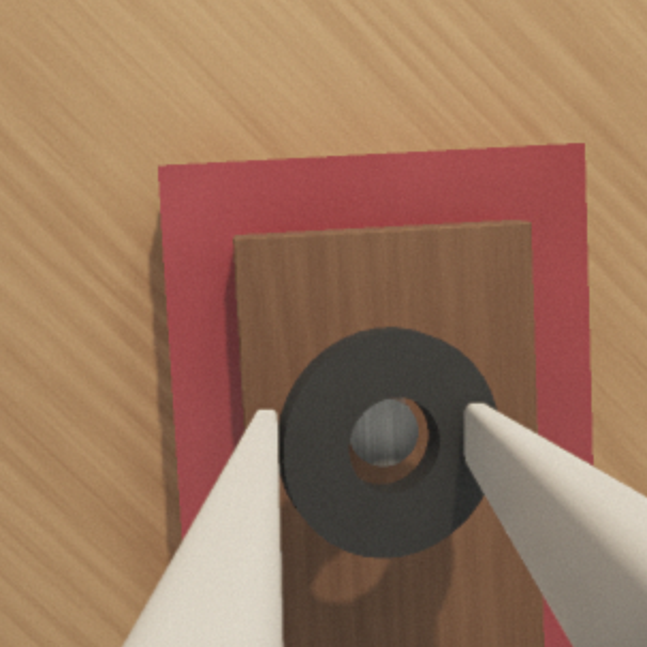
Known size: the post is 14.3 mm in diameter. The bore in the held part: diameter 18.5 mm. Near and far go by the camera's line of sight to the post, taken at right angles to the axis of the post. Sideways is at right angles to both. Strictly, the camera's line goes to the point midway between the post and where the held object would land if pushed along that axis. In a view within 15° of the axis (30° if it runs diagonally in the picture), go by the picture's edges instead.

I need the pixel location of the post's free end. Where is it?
[383, 432]
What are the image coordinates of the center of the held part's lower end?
[384, 438]
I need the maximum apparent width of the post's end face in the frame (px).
70 px
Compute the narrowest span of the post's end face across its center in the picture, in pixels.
68 px
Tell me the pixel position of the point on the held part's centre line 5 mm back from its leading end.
[393, 444]
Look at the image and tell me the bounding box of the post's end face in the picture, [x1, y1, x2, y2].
[349, 398, 418, 466]
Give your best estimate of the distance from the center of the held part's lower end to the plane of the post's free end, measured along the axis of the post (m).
0.0079 m
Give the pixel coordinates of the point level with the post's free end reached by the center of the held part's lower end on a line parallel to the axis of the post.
[379, 427]
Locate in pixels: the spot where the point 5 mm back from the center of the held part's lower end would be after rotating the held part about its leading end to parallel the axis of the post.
[387, 444]
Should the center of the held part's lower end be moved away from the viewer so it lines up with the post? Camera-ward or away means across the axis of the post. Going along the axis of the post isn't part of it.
Yes
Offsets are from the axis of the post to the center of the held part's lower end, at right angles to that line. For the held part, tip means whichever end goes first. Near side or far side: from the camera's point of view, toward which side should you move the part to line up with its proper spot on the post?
Far side
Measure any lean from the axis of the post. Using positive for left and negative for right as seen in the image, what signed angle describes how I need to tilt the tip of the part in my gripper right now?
-13°
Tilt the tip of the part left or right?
Right
